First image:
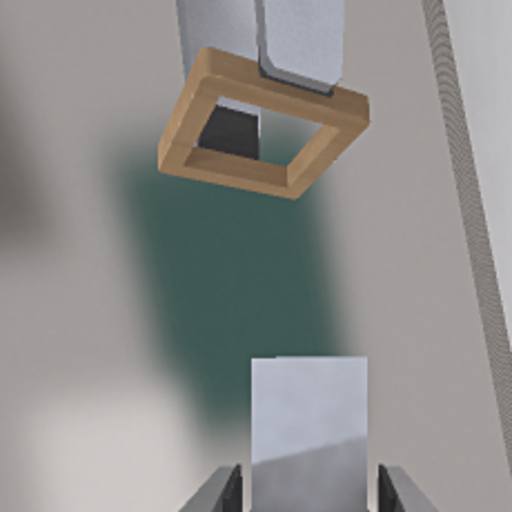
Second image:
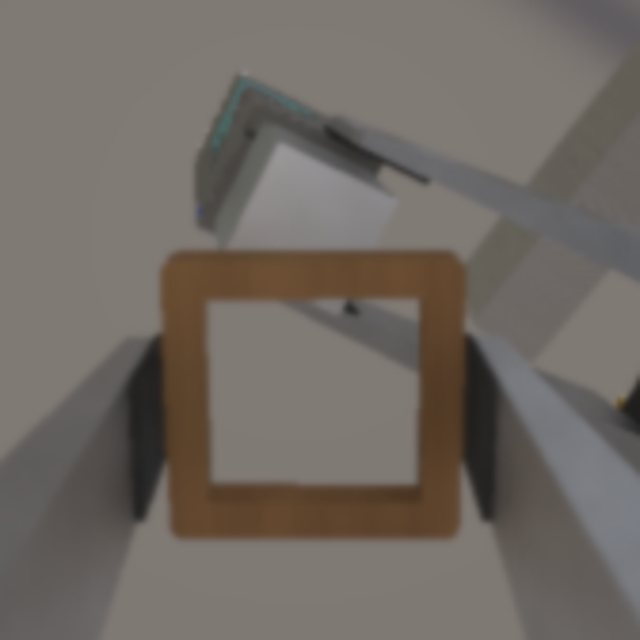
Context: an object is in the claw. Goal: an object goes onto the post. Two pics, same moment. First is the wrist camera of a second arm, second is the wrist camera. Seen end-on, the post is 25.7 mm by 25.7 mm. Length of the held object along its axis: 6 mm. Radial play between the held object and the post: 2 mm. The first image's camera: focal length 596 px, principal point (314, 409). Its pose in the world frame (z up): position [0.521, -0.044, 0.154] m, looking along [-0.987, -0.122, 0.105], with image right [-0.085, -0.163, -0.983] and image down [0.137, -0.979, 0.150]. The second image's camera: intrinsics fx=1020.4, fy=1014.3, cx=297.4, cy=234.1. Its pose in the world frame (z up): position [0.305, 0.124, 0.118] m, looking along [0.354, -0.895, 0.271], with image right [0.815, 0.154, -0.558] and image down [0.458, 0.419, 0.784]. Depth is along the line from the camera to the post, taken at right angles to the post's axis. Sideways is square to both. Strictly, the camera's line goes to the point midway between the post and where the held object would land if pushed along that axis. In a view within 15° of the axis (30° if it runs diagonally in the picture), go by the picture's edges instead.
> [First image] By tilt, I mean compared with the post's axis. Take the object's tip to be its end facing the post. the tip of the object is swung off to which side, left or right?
right
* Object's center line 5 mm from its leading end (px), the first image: (257, 129)
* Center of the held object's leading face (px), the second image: (313, 387)
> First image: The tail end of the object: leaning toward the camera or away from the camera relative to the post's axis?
Away
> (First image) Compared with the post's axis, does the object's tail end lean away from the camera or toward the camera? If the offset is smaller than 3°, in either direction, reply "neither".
Away
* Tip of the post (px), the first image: (309, 363)
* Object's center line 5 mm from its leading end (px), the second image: (313, 401)
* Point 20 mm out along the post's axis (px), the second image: (322, 256)
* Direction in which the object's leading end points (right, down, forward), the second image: [0.02, -0.22, 0.98]
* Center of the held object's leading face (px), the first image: (258, 148)
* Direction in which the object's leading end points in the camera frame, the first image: [0.05, 0.99, -0.13]
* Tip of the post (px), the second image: (309, 231)
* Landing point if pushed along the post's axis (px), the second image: (281, 286)
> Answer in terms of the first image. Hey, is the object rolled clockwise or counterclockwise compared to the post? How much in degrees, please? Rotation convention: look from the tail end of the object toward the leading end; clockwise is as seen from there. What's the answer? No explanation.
Counterclockwise, 27.0°
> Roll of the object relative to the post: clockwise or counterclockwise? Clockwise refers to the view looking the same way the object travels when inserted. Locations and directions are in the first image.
Counterclockwise
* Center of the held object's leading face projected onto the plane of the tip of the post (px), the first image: (259, 363)
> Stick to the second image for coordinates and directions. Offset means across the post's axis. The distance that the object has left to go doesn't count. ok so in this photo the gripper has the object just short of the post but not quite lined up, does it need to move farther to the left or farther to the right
farther to the right
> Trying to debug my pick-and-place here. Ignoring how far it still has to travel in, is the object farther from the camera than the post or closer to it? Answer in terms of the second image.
Farther
